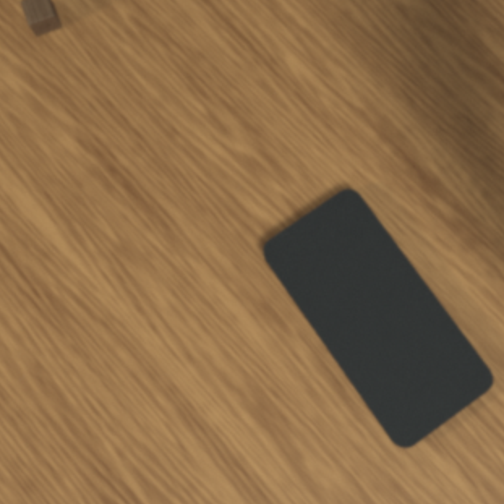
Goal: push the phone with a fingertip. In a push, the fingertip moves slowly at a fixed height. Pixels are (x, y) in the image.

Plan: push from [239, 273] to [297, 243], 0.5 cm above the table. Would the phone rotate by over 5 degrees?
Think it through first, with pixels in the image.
In the image, it goes mostly right.
The center of mass is at [375, 314].
The push's line passes above the center of mass.
Pushing right, above the center of mass, turns it clockwise.
Answer: Yes
